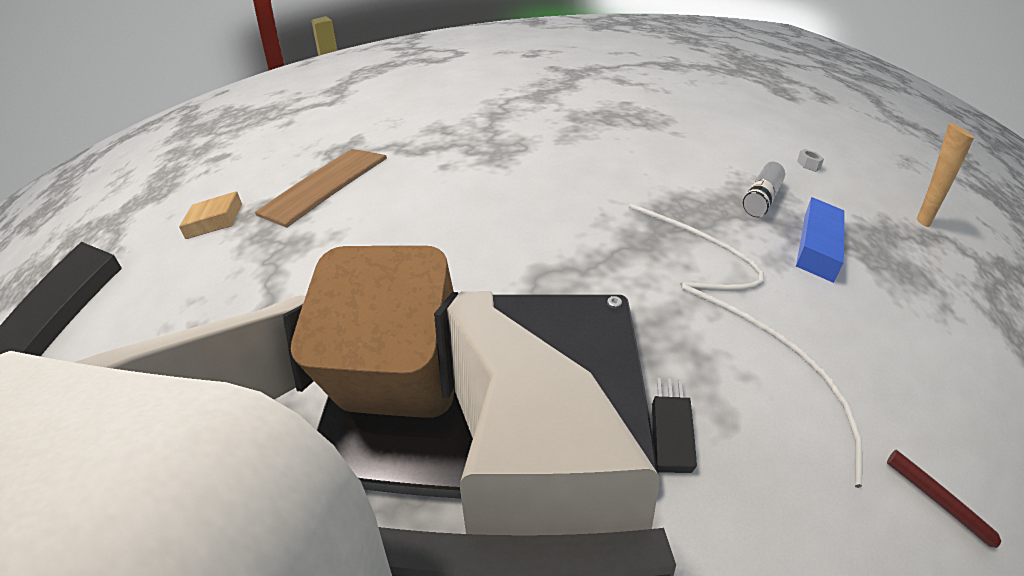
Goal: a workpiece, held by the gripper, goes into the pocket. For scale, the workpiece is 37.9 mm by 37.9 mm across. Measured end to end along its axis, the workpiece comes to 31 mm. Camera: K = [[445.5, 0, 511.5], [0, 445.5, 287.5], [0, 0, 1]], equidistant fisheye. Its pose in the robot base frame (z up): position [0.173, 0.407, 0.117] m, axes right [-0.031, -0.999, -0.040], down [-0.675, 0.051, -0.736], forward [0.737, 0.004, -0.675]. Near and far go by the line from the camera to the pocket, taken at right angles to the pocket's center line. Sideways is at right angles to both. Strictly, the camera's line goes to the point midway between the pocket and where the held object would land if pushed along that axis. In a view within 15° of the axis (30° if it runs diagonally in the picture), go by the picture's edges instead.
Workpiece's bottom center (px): (397, 357)
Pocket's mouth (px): (425, 375)
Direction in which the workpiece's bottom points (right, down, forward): [0.02, 0.58, 0.82]
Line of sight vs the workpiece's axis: 30 deg
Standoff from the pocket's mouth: 4.5 mm
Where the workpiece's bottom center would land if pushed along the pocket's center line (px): (400, 366)

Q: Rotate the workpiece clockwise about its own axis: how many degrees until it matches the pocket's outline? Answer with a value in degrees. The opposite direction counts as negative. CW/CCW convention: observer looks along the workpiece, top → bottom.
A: 0

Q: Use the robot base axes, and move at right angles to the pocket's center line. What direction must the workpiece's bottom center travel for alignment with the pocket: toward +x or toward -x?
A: -x

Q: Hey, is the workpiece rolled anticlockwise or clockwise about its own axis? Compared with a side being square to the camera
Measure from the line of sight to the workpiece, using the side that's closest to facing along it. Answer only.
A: Clockwise

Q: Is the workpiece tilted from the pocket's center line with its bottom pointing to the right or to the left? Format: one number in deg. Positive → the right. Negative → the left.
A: +4

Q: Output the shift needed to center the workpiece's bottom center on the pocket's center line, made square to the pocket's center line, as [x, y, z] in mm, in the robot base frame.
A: [-3.6, -8.6, 0.0]

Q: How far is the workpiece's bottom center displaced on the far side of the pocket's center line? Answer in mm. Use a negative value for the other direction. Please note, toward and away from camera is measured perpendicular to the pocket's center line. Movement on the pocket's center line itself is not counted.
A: +6.5

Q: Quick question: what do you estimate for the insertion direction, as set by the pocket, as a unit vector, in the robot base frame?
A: [0.00, 0.00, -1.00]

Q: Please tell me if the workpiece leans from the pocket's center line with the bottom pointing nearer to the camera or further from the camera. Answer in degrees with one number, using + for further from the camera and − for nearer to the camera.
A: +12

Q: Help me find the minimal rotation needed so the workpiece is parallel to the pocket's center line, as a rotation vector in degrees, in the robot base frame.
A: [-1, 12, 0]

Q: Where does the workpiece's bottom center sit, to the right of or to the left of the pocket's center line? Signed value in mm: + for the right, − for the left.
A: -6.7

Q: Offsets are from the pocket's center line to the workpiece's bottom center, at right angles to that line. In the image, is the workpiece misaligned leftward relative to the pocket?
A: Yes
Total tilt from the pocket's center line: 12 deg
